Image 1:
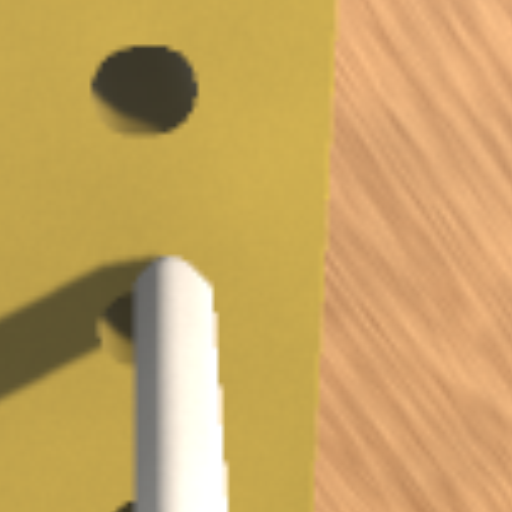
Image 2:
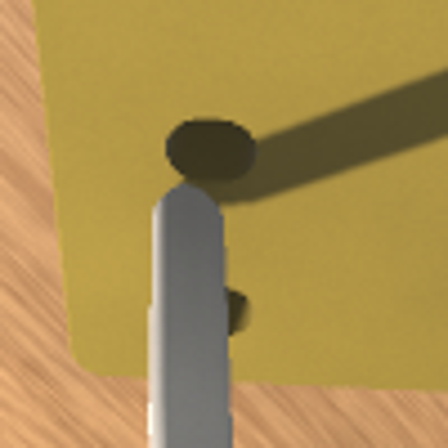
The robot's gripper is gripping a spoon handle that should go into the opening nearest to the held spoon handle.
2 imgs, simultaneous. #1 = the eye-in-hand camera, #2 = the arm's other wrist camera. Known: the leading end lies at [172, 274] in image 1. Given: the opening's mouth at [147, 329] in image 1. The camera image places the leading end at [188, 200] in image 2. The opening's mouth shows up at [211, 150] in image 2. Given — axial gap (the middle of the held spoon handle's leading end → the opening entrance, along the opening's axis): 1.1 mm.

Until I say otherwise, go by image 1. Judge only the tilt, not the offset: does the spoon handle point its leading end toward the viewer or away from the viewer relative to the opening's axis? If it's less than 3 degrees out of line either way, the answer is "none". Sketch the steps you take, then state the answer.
If it were straight, the spoon handle would be seen about 22° from end-on
It's seen about 30° from end-on
Its back end leans 30 - 22 = 8° away from the viewer, so its leading end points toward the viewer
So: toward
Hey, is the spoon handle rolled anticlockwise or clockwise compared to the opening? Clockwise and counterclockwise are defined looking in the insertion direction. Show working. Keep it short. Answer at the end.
Across its leading end, its midline runs from [151, 265] to [194, 283]
Matched to the opening, that would run from [149, 274] to [196, 274]
So it's rolled about 25° clockwise
So: clockwise
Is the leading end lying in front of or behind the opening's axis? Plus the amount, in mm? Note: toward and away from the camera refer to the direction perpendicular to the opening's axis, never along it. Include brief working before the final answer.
Image 1: leading end at [172, 274], opening at [147, 329]
Image 2: leading end at [188, 200], opening at [211, 150]
Let g be the gap along the axis, d the offset away from image 1's camera, and s the offset to the right in image 1
s ≈ 4.0 mm
In image 1 it looks -4.7 mm out along the axis: 0.39 g + 0.92 d - 0.03 s = -4.7
In image 2 it looks 5.8 mm out along the axis: 0.6 g - 0.75 d + 0.27 s = 5.8
Solving: g = 1.1 mm, d = -5.4 mm
So: in front, 5.4 mm
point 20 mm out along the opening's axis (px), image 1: [167, 411]
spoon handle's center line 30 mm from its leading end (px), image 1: [179, 446]
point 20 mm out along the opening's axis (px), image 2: [197, 269]
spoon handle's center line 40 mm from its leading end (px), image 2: [190, 409]
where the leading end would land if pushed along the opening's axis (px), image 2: [189, 194]
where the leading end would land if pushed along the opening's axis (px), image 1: [171, 270]
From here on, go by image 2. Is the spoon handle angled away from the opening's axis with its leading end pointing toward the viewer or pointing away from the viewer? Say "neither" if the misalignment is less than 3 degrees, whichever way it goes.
away
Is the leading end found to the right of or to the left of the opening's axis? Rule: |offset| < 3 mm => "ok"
ok
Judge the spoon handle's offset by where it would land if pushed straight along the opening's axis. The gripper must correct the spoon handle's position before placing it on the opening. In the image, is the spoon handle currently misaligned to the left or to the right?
To the left
